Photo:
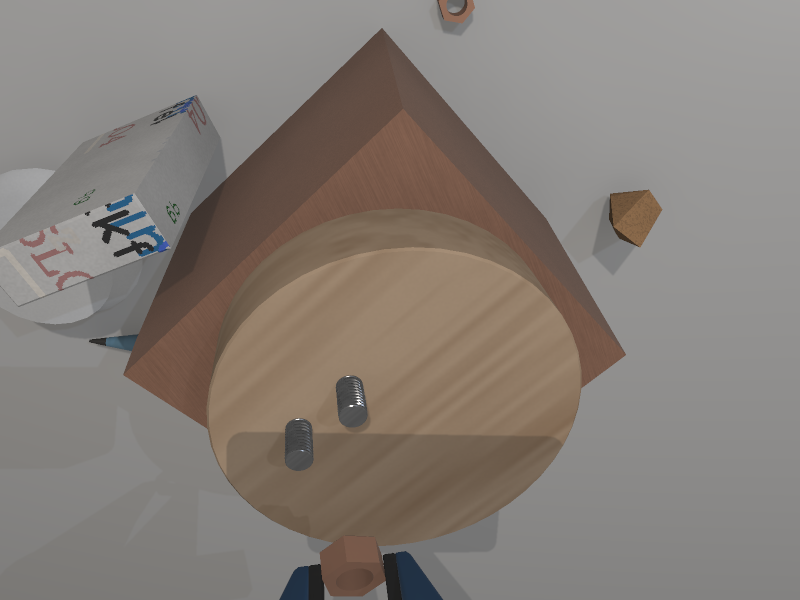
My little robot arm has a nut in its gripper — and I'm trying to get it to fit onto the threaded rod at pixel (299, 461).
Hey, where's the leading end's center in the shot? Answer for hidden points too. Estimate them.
[350, 552]

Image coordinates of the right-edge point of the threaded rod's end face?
[313, 459]

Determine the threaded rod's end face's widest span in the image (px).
29

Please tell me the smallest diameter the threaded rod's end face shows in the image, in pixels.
21

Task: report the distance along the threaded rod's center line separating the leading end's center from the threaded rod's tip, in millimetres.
26

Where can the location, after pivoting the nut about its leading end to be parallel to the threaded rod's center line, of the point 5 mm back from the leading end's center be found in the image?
[353, 577]

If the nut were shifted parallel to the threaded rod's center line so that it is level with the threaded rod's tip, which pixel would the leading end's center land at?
[341, 448]

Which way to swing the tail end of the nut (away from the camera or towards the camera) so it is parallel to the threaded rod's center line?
towards

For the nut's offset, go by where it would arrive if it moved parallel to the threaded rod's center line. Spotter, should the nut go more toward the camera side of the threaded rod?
No

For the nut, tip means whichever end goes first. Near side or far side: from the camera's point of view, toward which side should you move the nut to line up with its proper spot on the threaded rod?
Far side
